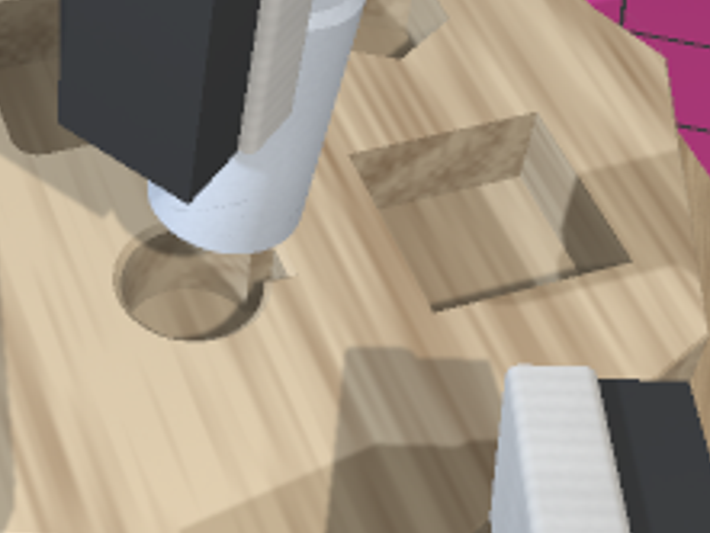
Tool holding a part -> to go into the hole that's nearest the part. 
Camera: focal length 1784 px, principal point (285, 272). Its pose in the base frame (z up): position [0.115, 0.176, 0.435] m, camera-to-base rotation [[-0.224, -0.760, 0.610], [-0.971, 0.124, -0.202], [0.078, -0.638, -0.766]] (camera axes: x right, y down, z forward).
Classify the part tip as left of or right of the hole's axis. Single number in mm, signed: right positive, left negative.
2.9

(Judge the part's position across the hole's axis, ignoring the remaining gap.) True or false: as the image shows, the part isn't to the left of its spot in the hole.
True

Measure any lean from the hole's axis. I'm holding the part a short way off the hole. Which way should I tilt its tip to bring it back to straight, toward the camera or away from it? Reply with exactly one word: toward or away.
away

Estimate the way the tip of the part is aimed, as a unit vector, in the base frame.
[-0.02, 0.13, -0.99]

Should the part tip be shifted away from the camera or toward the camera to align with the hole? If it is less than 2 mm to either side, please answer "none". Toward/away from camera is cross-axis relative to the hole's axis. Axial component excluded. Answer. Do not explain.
away

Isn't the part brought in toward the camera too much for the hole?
Yes

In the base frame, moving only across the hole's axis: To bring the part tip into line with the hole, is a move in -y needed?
no

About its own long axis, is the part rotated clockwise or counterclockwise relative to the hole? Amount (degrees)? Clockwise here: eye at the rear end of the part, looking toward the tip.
counterclockwise, 36°

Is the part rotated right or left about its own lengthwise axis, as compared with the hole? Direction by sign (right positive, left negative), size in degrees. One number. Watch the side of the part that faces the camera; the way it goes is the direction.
36

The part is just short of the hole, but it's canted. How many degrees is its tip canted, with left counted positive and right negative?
+7°

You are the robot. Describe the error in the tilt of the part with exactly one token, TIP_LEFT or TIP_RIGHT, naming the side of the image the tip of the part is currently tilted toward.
TIP_LEFT
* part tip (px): (223, 203)
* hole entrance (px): (193, 278)
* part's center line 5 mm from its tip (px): (231, 170)
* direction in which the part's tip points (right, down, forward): [-0.20, 0.66, 0.72]
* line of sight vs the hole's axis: 40°
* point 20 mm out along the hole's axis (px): (199, 163)
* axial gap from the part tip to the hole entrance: 20.3 mm
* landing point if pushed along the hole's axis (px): (214, 319)
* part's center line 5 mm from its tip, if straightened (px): (226, 171)
